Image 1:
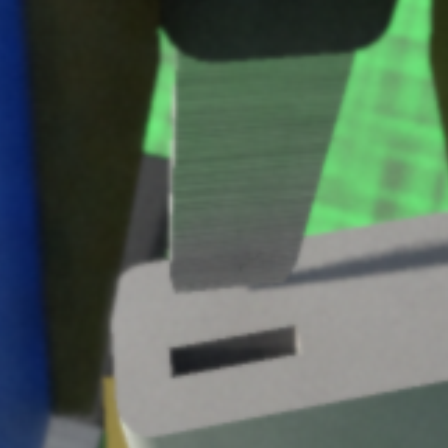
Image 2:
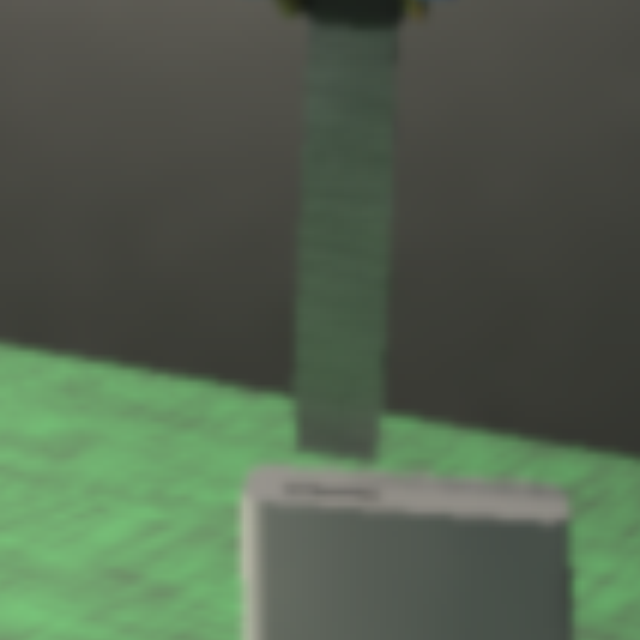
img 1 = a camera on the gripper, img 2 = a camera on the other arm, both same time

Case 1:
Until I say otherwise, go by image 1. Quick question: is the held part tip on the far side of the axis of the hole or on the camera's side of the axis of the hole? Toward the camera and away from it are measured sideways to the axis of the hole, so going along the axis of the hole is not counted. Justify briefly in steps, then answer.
Image 1: tip at (229, 282), hole at (235, 351)
Image 2: tip at (336, 455), hole at (332, 491)
Let g be the gap along the axis, d the offset away from image 1's camera, and s the offset to the right in image 1
s ≈ 0.1 mm
In image 1 it looks 6.7 mm out along the axis: 0.32 g + 0.95 d = 6.7
In image 2 it looks 5.0 mm out along the axis: 0.96 g + 0.29 d - 0.03 s = 5.0
Solving: g = 3.4 mm, d = 5.9 mm
Answer: Far side
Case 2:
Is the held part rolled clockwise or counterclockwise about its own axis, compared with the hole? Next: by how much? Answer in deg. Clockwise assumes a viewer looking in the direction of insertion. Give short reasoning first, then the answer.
Across its tip, its midline runs from (174, 288) to (283, 277)
Matched to the hole, that would run from (174, 291) to (282, 274)
So it's rolled about 3° clockwise
Answer: Clockwise, 3°
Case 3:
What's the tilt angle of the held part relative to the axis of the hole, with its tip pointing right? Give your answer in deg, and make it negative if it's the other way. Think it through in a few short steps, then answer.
Tip at (229, 282)
50 mm back along its center line: (258, 91)
If it were straight, that would be at (205, 36)
The difference has a component of 46.4 px right
At about 12.48 px/mm, that's 46.4 / 12.48 = 3.7 mm
Its top leans asin(3.7 / 50) = 4° that way, so its tip points left
Answer: -4
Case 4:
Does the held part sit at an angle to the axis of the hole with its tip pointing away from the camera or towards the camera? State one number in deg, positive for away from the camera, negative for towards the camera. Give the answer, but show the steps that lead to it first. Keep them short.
If it were straight, the held part would be seen about 22° from end-on
It's seen about 16° from end-on
Its top leans 22 - 16 = 6° towards the camera, so its tip points away from the camera
Answer: 6
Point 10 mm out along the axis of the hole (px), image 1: (231, 315)
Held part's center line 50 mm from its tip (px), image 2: (349, 126)
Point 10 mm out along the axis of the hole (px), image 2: (330, 421)
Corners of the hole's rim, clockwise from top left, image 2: (285, 485), (381, 491), (380, 498), (283, 491)
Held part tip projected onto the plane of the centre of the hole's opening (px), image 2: (336, 479)
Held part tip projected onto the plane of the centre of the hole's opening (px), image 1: (230, 294)
